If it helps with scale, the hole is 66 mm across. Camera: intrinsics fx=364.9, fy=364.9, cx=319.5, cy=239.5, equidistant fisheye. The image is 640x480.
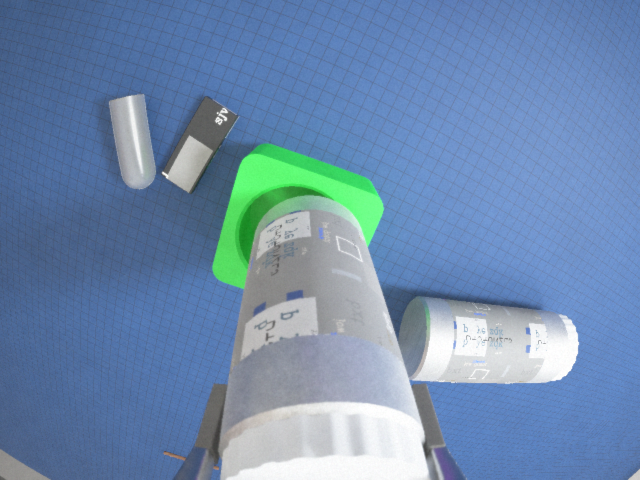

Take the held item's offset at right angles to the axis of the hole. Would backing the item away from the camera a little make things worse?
No

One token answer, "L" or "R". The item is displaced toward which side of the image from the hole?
R

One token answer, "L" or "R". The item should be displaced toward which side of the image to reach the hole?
L

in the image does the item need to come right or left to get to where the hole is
left

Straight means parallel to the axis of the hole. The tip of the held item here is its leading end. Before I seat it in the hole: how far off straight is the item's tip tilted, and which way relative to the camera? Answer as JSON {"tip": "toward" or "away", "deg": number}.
{"tip": "toward", "deg": 6}

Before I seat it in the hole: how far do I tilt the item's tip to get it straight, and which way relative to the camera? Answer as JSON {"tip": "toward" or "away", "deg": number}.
{"tip": "away", "deg": 6}

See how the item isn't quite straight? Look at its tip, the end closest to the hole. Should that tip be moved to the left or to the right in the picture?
Right

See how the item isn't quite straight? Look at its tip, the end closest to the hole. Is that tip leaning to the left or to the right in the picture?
Left
